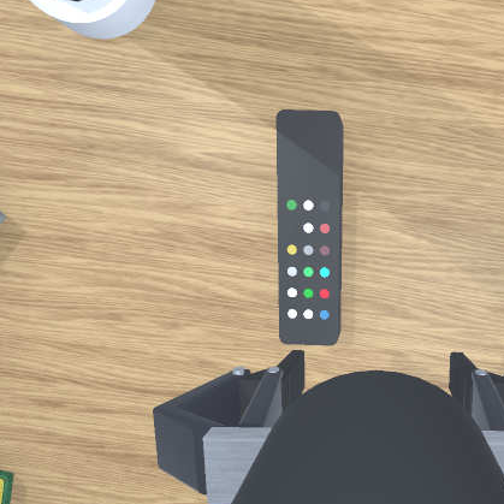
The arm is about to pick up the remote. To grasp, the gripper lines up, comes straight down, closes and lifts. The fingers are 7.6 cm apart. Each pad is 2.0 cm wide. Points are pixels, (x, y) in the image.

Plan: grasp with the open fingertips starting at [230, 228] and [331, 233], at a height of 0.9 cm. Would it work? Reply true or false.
false
